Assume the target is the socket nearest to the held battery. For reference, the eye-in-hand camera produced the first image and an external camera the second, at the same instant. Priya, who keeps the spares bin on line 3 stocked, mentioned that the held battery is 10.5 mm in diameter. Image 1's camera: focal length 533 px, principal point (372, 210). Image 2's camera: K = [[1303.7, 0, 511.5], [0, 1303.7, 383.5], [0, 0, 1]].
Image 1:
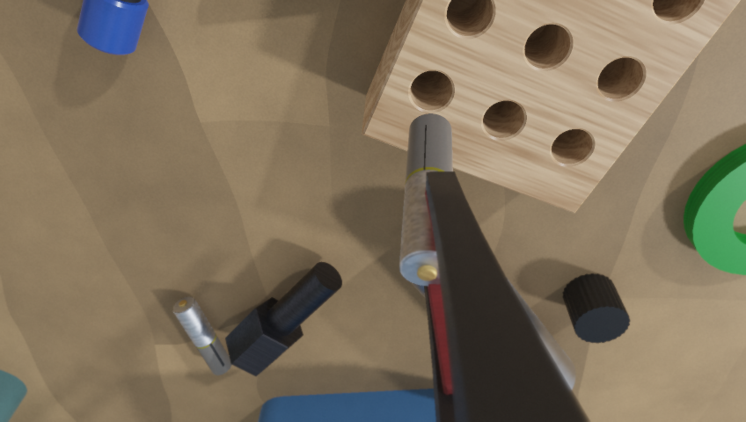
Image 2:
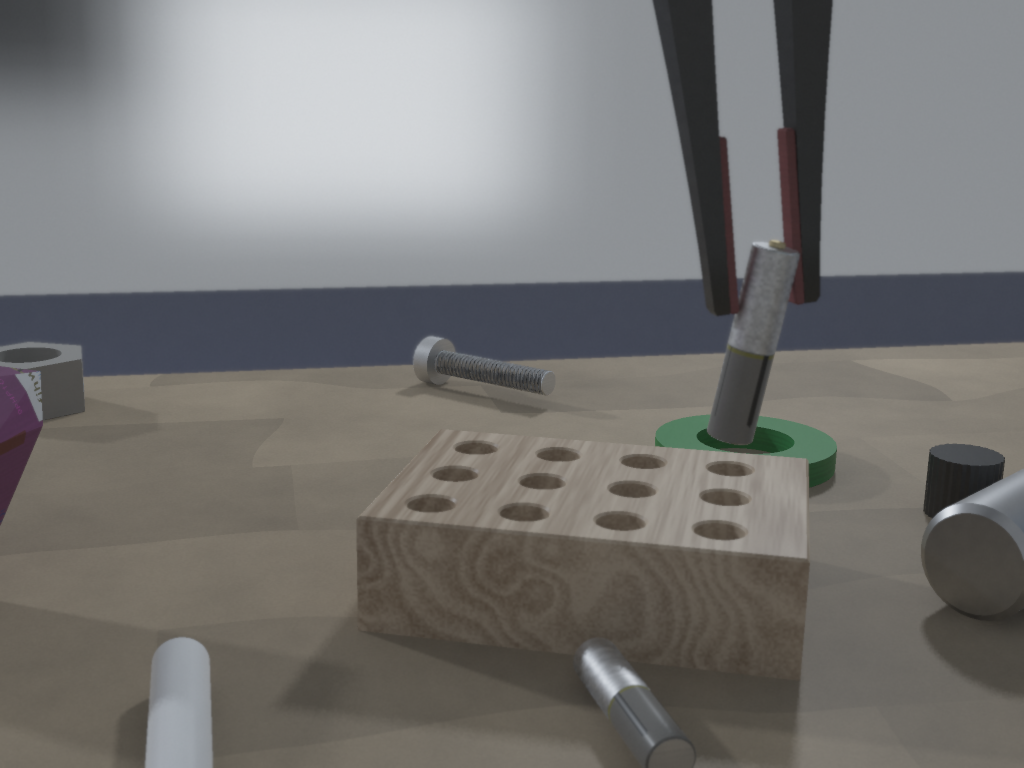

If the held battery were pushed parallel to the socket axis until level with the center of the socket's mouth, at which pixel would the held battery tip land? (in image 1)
(426, 92)

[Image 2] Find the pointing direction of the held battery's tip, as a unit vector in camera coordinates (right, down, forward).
[-0.19, 0.94, 0.28]

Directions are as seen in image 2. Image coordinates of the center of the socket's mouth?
(719, 529)

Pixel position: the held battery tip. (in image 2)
(729, 437)

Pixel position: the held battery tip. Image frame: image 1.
(430, 130)

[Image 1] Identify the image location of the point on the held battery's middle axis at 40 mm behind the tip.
(427, 254)

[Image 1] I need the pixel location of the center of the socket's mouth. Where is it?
(431, 91)

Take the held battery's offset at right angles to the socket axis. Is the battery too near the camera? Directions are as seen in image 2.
Yes

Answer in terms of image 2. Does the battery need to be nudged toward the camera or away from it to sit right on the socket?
Away from it

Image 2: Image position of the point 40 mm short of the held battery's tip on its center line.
(771, 265)

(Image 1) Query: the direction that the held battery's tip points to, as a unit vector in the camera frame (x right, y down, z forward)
[0.09, -0.70, 0.70]

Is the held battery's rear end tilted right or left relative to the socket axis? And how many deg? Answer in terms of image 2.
Right, 10°

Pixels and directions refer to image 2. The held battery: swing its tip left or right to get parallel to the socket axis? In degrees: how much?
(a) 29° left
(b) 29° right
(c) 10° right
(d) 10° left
c

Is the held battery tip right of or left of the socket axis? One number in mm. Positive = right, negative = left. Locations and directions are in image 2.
1

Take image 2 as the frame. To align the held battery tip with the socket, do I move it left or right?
Left

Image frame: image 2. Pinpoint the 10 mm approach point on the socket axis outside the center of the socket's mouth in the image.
(722, 488)

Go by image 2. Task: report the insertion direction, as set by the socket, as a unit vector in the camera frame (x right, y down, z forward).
[-0.02, 0.97, 0.26]

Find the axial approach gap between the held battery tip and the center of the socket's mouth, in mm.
23 mm

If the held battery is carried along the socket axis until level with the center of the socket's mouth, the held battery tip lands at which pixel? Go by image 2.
(723, 532)

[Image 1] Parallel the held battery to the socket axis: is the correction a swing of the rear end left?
No

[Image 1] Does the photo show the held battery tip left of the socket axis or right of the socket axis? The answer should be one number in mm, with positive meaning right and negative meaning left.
-1

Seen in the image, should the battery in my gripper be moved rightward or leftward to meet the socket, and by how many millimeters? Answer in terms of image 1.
Rightward, 1 mm
